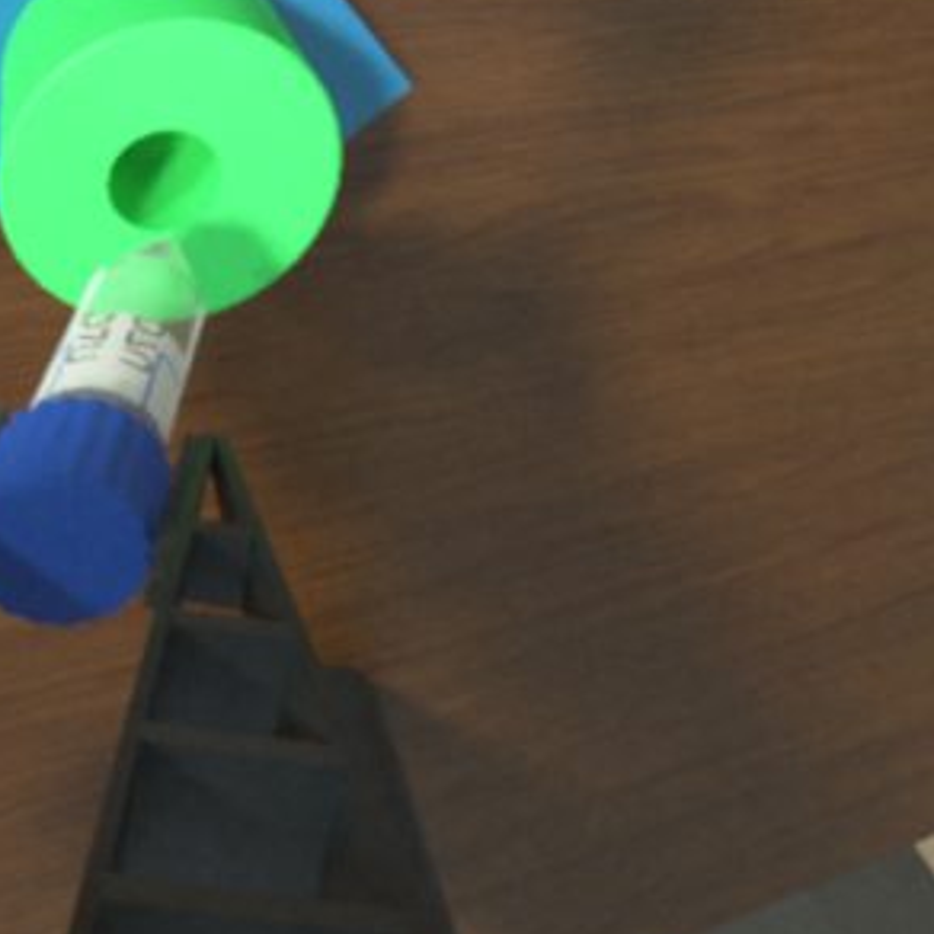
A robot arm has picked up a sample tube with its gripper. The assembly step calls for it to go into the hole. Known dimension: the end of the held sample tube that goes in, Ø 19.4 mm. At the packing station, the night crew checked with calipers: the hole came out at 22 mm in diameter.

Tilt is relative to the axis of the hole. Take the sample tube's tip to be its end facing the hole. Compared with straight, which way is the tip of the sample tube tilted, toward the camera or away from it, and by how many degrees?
Away from the camera, 4°
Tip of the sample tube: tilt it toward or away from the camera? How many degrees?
Toward, 4°
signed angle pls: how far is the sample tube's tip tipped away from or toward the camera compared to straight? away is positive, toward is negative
+4°
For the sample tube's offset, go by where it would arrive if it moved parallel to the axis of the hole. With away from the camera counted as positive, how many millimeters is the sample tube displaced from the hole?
5 mm
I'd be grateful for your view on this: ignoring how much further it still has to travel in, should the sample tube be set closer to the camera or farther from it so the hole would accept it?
closer
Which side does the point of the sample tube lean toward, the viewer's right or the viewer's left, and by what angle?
The viewer's right, 18°
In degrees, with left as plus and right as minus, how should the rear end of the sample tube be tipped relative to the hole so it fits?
-18°
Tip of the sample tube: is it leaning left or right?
Right.
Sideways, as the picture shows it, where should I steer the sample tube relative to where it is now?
Further right
